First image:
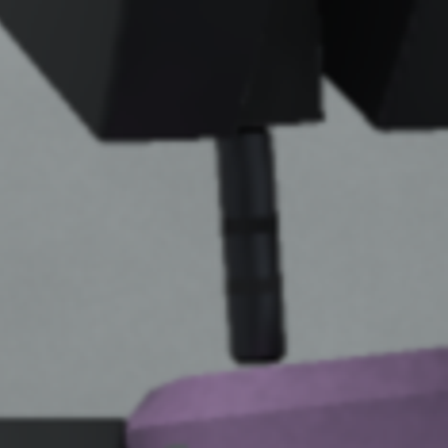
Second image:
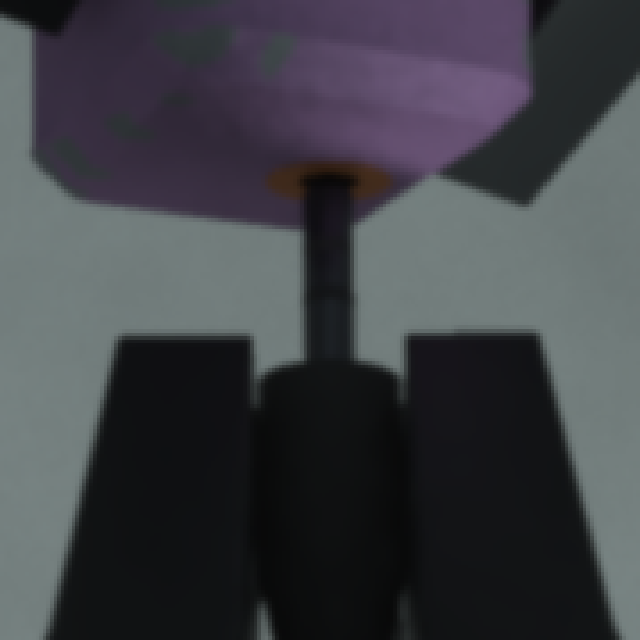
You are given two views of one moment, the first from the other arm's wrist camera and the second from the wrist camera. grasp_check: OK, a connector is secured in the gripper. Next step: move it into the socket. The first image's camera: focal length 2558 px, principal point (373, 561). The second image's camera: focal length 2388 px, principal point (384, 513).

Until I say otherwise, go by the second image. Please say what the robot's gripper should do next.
Swing the connector's rear end 6° away from the camera, pivoting on its tip. Then push it straight in.

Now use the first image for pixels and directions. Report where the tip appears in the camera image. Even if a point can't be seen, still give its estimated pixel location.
(258, 364)

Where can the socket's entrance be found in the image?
(257, 374)

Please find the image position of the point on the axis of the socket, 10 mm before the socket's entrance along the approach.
(237, 207)

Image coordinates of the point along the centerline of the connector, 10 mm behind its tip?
(247, 195)

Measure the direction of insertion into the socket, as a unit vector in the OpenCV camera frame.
[0.12, 0.99, 0.05]

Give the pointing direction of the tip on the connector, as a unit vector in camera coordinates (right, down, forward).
[0.06, 0.99, 0.14]

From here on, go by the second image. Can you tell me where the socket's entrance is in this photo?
(329, 181)

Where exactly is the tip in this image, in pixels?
(327, 189)

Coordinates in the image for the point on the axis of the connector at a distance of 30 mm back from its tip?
(332, 618)

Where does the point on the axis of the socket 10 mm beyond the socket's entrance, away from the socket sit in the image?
(330, 324)

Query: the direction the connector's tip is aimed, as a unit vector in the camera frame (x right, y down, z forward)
[-0.02, -0.96, 0.29]

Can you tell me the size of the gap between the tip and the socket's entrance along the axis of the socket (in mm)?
0.6 mm

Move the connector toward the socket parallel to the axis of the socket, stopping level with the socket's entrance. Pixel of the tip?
(327, 180)

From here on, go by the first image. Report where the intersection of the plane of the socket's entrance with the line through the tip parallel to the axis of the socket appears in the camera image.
(260, 374)
